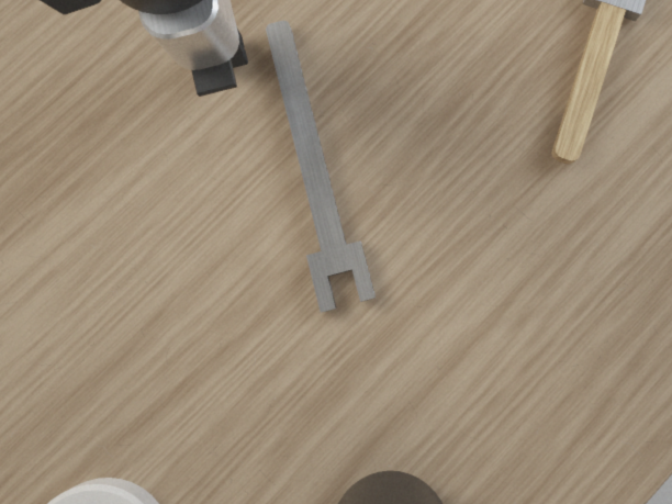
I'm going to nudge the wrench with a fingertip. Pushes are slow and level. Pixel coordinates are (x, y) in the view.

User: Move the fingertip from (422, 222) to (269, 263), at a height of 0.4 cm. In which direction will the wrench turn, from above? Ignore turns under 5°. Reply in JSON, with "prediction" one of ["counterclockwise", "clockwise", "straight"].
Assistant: {"prediction": "clockwise"}
